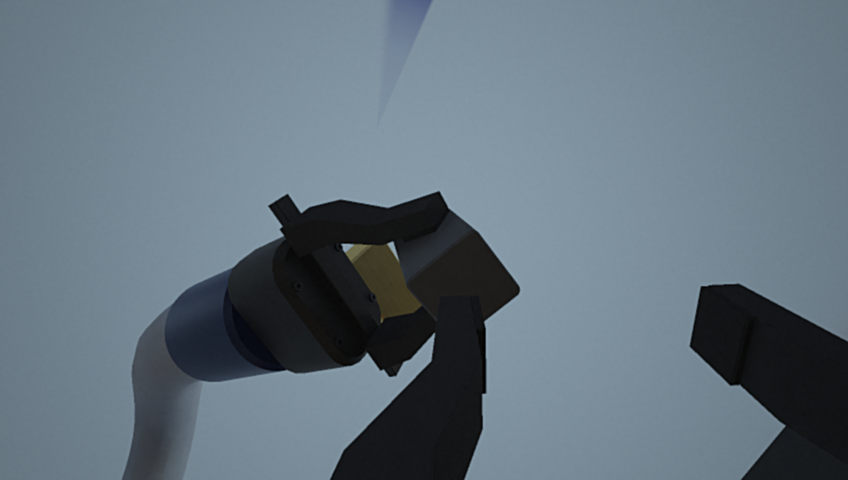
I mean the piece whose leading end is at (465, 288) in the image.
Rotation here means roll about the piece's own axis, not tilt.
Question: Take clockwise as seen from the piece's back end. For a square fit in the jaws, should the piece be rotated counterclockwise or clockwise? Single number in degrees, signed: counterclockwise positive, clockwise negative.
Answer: 8
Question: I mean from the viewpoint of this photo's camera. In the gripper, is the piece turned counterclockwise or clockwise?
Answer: Counterclockwise
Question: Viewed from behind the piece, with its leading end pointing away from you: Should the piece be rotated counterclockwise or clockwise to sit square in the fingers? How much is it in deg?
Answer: Counterclockwise, 8 degrees
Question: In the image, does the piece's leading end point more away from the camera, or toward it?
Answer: Toward
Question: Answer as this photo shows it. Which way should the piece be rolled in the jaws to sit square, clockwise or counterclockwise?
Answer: Clockwise
